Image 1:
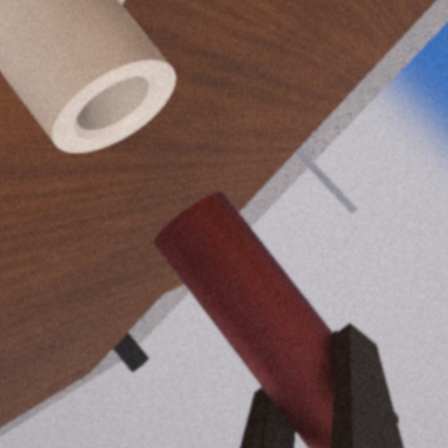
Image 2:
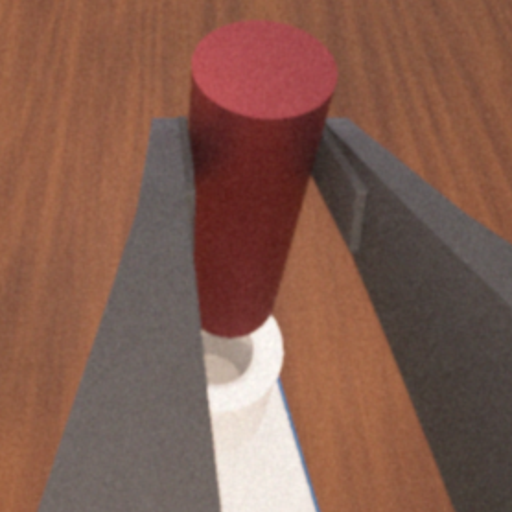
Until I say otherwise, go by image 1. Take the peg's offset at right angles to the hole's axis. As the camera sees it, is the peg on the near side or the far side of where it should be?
the near side

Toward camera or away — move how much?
4.3 mm away from the camera.

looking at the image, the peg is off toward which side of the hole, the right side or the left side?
the left side

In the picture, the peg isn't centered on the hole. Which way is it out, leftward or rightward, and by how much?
Leftward, 2.9 mm
